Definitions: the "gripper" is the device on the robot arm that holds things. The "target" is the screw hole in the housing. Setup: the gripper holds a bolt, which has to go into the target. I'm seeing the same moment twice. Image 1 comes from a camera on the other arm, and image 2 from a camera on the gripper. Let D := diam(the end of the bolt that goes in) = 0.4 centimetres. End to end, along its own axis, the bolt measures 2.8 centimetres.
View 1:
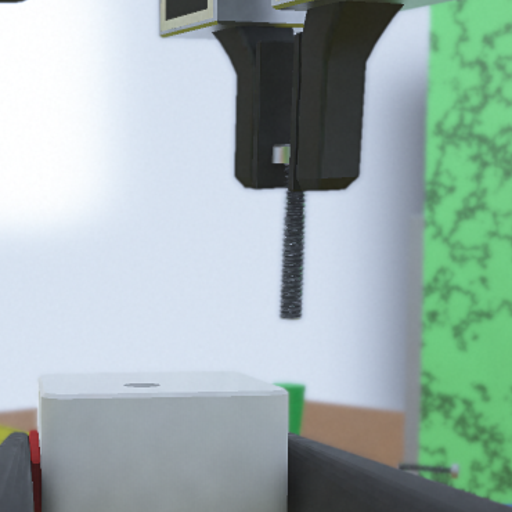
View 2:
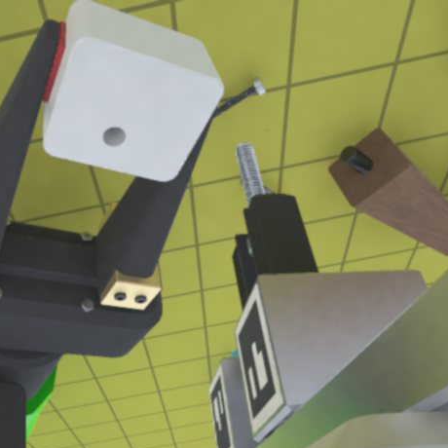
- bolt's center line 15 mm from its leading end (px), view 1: (294, 226)
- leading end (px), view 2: (243, 148)
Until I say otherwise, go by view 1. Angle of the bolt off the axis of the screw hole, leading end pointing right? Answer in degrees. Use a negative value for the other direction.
-1
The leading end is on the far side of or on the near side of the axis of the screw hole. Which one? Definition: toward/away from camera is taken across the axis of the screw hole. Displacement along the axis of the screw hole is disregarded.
far side
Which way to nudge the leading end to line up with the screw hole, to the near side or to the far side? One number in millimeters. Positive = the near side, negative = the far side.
17
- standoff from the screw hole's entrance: 9 mm
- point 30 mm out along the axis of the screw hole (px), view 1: (141, 183)
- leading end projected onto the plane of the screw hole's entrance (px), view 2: (233, 125)
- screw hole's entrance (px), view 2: (114, 136)
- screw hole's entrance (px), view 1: (141, 385)
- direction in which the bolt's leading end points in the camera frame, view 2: [-0.04, -0.82, 0.58]
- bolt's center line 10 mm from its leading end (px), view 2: (252, 181)
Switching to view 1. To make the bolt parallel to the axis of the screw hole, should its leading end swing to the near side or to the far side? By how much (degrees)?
near side, 9°
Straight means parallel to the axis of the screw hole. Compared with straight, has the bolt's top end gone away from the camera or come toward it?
Toward
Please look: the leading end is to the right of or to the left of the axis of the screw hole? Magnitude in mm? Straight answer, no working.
right, 23 mm
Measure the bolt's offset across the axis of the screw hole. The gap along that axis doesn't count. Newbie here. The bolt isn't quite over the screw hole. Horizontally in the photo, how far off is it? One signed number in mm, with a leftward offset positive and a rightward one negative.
-23 mm
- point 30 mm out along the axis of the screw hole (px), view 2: (128, 227)
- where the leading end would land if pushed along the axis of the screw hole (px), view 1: (289, 374)
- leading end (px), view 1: (290, 318)
